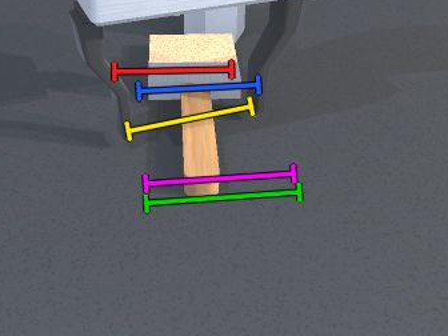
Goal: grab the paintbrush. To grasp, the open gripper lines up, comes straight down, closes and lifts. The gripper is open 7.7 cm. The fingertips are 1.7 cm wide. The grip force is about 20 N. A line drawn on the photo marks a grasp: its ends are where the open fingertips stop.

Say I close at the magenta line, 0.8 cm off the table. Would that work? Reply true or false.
true
